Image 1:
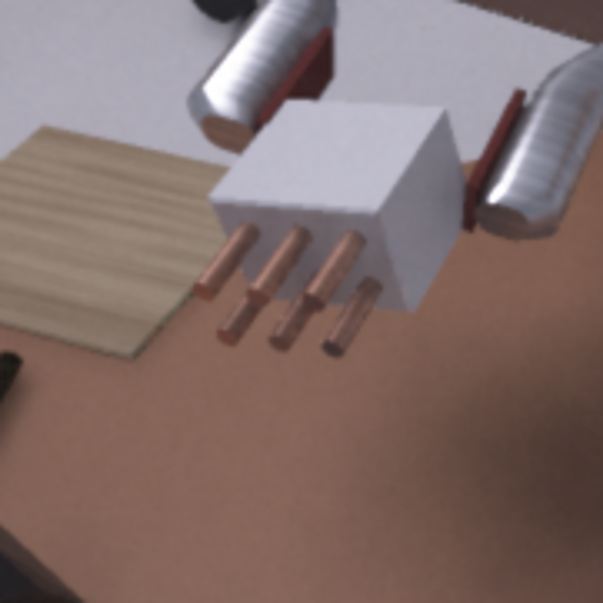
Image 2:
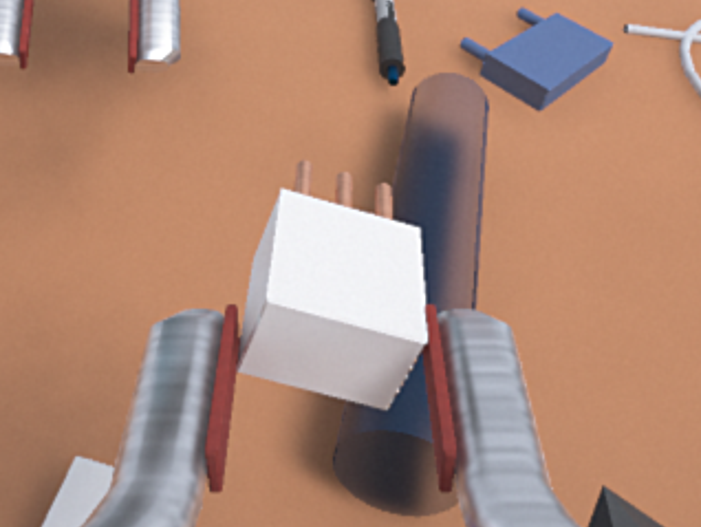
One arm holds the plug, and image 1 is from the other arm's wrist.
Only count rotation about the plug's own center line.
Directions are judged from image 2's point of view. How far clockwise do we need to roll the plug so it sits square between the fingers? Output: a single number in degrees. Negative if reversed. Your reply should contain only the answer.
-19

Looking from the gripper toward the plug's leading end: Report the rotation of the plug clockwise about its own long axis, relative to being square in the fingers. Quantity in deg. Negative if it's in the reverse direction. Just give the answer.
19

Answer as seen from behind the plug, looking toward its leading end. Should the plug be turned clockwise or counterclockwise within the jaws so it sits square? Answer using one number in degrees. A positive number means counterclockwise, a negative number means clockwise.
19

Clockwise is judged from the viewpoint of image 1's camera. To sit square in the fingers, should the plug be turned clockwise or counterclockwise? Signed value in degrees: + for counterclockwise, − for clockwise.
-19
